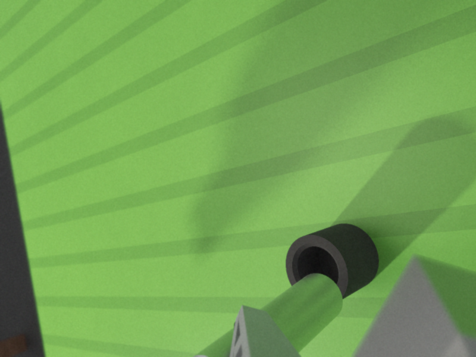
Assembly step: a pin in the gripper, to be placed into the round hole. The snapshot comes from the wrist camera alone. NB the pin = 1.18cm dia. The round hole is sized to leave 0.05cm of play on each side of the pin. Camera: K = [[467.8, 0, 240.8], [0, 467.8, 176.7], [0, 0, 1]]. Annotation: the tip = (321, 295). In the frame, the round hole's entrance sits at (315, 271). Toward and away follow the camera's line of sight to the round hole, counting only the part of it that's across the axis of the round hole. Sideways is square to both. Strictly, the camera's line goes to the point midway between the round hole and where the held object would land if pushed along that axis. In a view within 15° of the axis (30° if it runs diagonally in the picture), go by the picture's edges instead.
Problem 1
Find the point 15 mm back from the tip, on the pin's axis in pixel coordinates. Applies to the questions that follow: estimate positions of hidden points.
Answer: (290, 320)

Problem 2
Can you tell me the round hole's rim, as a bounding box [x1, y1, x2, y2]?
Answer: [295, 247, 336, 294]

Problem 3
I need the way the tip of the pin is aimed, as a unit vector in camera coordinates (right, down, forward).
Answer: [0.59, -0.17, 0.79]

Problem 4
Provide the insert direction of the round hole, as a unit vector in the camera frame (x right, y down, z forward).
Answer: [0.66, -0.10, 0.74]

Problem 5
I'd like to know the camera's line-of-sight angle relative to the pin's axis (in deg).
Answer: 36°

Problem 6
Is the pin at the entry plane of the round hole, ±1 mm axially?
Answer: No

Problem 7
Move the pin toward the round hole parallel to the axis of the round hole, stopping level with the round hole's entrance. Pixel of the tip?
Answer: (337, 286)

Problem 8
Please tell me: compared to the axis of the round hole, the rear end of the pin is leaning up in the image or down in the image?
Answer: Down

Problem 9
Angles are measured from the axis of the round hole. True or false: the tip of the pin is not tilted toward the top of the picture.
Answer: False

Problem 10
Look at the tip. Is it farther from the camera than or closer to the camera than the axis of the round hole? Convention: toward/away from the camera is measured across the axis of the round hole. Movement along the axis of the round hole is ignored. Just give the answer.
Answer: Closer

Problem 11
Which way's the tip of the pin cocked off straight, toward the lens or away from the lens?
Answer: Away

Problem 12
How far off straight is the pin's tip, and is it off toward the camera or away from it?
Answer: 2°, away from the camera

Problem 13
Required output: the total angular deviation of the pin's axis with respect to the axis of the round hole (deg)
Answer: 7°
